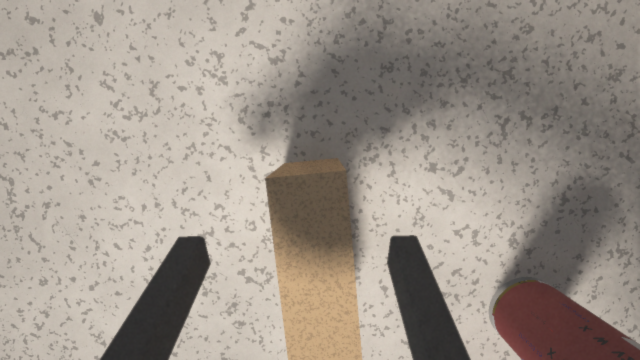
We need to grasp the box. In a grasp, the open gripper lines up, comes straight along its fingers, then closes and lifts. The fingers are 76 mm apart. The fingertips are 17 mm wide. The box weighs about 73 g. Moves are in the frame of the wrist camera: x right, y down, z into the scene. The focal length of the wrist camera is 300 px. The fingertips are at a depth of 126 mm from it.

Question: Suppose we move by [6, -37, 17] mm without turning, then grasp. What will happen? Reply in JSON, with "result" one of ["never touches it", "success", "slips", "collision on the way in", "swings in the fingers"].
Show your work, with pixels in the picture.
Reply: Open fingertips: [233, 166] and [392, 165]
Their height above the table: 70 mm
Way in: clear.
The fingers overlap it by 6 mm from their tips.
Width at the pads: 38 mm
Once gripped, the pads press on it head-on.
Weight: about 73 g
Center of mass: [317, 249]
The pads can hold that.
Answer: {"result": "success"}
